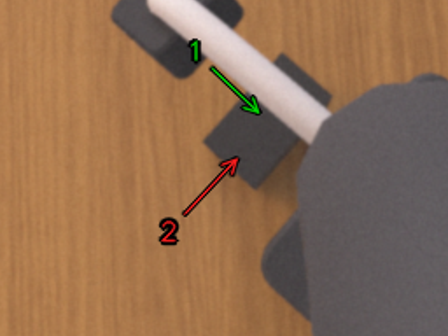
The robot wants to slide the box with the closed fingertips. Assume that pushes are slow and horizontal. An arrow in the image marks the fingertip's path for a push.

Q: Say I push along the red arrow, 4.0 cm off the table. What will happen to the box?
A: It slides along with almost no turn.
